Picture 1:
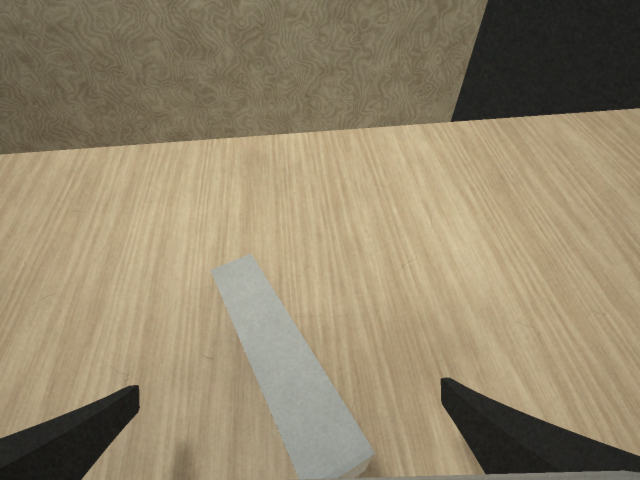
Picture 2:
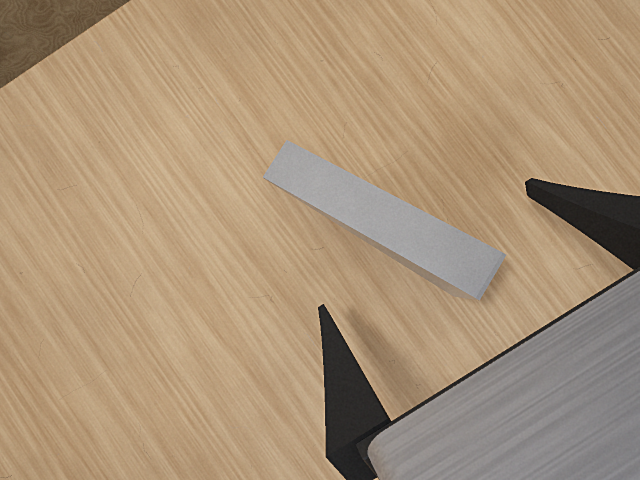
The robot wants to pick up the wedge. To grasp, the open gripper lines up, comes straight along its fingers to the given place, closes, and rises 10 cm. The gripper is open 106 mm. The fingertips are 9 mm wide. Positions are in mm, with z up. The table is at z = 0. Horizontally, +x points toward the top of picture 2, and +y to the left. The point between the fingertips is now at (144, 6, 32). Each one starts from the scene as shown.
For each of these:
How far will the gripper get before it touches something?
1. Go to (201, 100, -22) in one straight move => About 69 mm
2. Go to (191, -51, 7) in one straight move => About 42 mm
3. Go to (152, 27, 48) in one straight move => All the way
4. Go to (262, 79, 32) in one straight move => All the way
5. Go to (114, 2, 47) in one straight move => All the way
